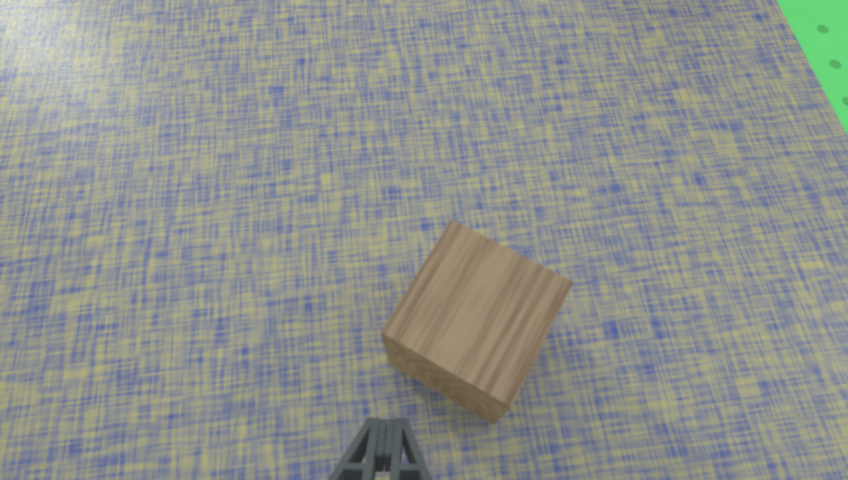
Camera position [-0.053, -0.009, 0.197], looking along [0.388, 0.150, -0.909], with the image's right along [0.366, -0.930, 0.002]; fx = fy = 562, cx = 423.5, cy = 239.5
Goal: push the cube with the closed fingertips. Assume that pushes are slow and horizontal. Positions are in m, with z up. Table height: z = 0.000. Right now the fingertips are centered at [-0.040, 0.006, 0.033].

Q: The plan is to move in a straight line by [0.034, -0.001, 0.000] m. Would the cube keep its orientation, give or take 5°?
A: No.

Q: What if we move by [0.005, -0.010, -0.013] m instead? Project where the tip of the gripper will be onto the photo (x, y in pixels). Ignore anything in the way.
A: [426, 426]

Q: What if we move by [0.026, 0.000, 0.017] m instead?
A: [422, 324]

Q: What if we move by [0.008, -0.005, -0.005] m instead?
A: [414, 409]

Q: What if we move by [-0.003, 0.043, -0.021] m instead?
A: [266, 391]
